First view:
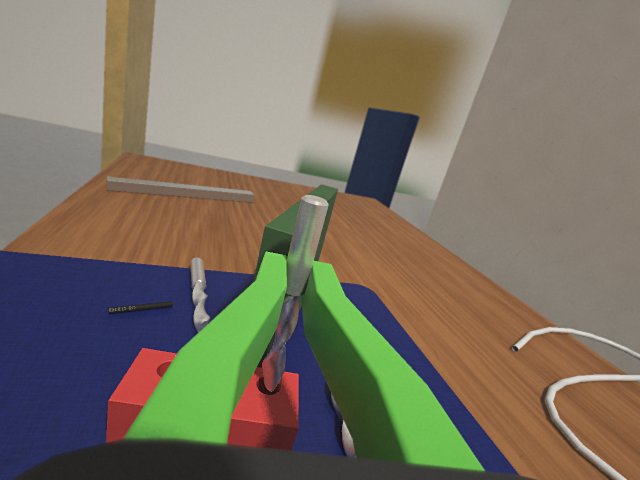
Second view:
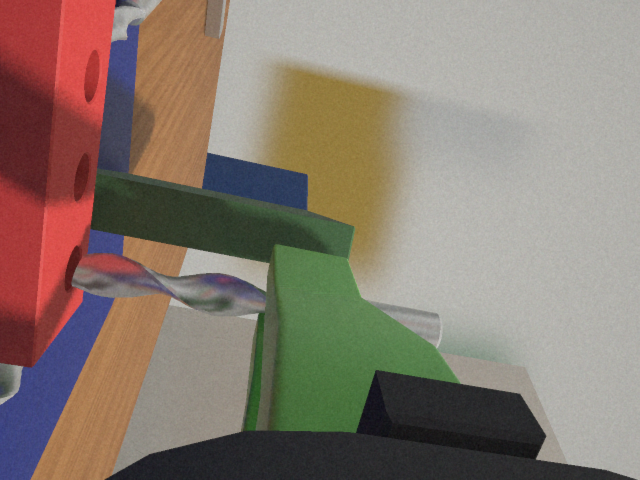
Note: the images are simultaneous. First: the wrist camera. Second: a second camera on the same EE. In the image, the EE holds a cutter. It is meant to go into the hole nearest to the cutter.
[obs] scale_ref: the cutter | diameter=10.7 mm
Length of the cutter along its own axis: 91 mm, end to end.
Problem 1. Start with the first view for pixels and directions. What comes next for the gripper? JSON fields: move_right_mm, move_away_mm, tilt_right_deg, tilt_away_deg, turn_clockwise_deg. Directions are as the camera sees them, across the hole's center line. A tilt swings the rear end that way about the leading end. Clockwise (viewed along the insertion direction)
{"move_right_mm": 0.0, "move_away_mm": 0.2, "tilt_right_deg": 0, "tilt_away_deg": 0, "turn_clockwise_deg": 0}
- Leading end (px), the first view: (269, 383)
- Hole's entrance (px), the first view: (268, 385)
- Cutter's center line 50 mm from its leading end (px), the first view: (292, 291)
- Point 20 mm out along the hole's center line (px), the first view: (277, 350)
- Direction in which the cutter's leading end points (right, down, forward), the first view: [-0.24, 0.91, 0.34]
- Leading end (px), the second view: (79, 269)
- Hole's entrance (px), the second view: (73, 268)
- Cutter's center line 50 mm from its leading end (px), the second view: (284, 306)
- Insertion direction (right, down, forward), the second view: [-0.97, -0.19, -0.16]
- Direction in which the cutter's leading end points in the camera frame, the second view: [-0.97, -0.19, -0.16]
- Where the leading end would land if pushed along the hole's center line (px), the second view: (73, 268)
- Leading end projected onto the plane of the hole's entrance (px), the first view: (268, 385)

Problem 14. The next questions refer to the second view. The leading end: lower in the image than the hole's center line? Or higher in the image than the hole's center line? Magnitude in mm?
0 mm

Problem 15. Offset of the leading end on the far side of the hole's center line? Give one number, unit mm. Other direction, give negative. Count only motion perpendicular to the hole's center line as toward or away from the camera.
0

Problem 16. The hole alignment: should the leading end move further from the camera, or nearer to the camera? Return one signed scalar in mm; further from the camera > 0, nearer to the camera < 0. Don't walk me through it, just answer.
0
